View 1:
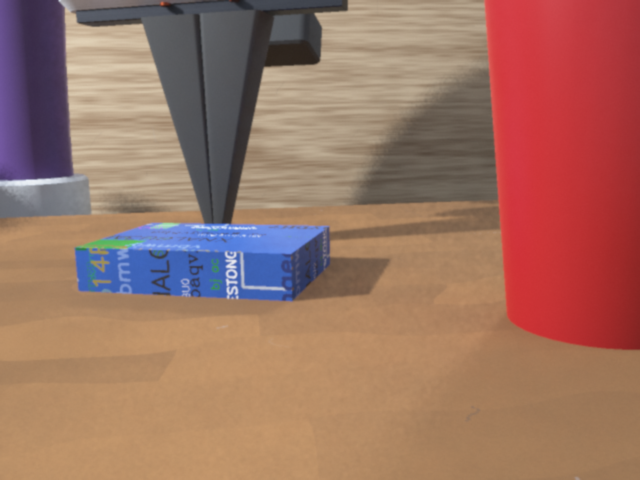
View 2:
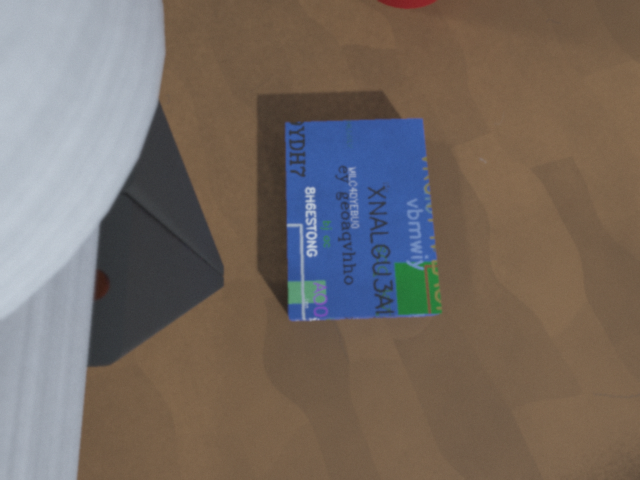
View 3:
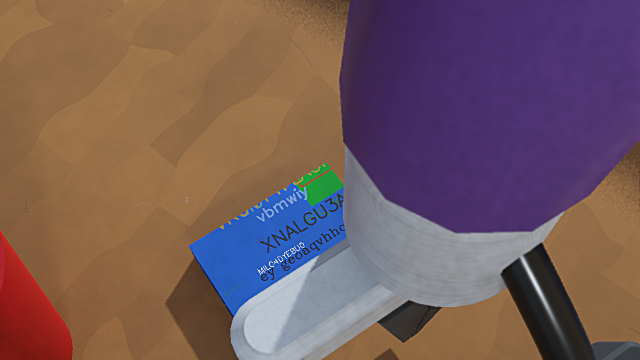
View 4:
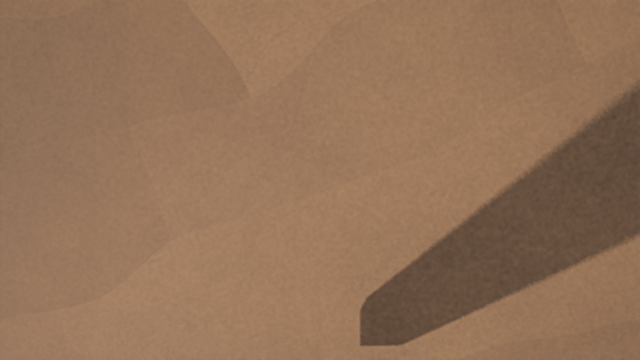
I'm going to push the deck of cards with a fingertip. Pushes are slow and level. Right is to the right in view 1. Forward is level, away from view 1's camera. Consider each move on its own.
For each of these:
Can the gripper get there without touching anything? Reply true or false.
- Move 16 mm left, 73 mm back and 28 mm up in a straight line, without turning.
true
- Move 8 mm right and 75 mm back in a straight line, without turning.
false
